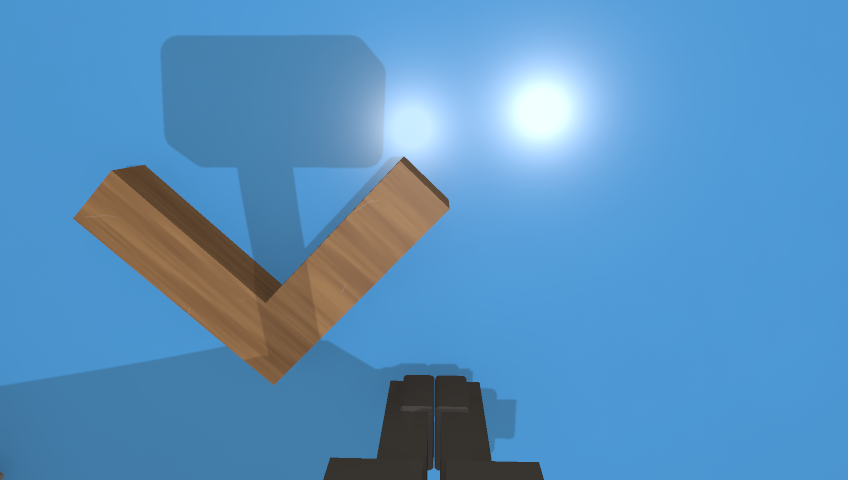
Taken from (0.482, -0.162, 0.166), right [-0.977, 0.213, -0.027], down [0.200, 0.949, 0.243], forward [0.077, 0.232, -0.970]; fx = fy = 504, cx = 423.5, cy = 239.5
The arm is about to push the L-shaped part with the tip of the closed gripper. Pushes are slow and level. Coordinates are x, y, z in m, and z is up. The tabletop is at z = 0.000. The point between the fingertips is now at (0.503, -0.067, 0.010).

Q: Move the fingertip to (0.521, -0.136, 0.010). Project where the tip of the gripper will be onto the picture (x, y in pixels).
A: (334, 223)

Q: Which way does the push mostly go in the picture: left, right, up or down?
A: up

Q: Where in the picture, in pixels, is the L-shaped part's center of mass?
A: (273, 264)

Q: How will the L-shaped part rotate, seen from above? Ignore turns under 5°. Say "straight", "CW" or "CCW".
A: CCW

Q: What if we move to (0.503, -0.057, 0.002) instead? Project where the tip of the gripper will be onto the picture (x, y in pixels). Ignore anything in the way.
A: (440, 416)
